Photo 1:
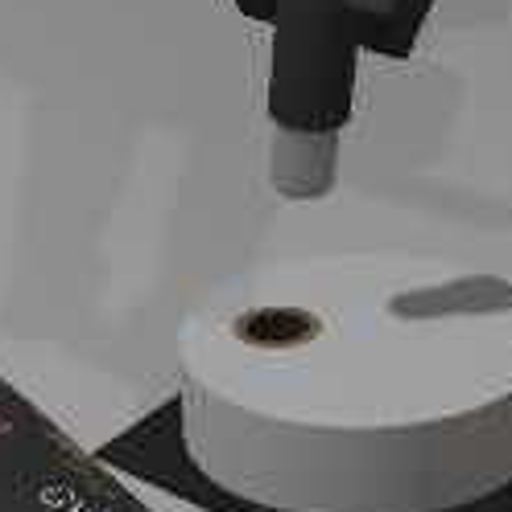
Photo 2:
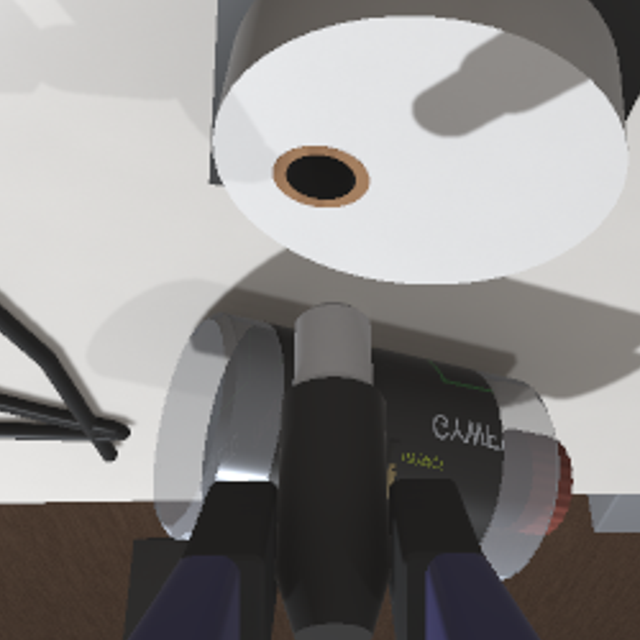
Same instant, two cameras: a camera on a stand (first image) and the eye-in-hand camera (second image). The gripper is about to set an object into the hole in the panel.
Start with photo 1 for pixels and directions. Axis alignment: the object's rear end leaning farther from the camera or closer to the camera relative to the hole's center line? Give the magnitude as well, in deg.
closer, 1°
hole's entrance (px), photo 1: (277, 327)
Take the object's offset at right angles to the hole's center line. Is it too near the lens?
Yes
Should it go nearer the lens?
No
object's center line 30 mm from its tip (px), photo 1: (317, 22)
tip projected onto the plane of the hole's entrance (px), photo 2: (350, 174)
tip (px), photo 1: (301, 189)
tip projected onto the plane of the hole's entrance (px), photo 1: (304, 329)
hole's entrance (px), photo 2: (320, 177)
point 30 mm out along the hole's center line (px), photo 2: (297, 338)
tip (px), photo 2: (332, 316)
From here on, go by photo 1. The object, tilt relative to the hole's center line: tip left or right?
left
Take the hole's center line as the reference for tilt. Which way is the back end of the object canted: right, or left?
It's canted right.
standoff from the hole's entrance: 26.7 mm
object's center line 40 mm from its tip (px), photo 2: (333, 598)
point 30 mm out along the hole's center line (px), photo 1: (272, 170)
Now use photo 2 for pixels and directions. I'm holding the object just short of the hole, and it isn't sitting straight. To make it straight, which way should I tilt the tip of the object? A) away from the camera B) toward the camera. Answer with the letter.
B
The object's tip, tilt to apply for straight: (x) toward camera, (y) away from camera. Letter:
x
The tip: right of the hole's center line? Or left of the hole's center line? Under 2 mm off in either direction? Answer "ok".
right
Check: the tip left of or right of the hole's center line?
right
